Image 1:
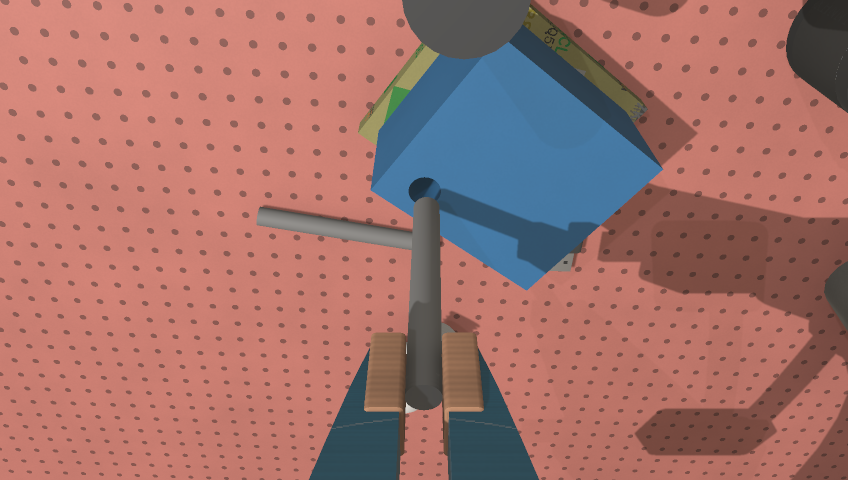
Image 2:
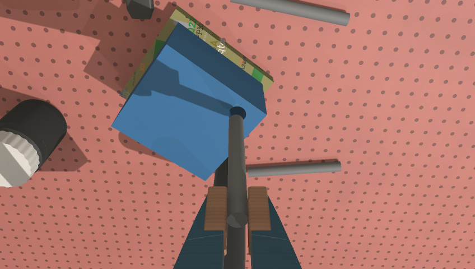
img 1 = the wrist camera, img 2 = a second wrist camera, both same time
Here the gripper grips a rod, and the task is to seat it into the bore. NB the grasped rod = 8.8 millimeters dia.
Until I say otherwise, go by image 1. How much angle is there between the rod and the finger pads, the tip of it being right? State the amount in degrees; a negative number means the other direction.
1
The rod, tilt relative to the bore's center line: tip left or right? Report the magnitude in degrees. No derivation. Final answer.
Right, 1 degree
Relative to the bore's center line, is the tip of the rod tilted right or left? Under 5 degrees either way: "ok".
ok
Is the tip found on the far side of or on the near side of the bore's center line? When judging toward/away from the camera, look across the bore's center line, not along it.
Far side
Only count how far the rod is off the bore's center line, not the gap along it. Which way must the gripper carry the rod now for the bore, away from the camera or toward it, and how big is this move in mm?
Toward the camera, 0.8 mm.
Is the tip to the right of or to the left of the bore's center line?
Right
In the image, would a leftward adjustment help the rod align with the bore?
Yes
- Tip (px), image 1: (426, 208)
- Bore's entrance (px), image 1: (424, 191)
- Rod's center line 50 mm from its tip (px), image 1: (425, 306)
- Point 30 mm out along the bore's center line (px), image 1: (424, 240)
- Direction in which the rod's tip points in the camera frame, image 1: [0.01, -0.58, 0.82]
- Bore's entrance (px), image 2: (237, 114)
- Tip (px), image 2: (236, 120)
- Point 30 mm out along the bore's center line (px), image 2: (237, 140)
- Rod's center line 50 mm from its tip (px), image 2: (236, 172)
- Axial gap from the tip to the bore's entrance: 9.7 mm
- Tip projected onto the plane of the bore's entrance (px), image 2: (236, 113)
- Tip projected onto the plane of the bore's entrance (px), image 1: (426, 193)
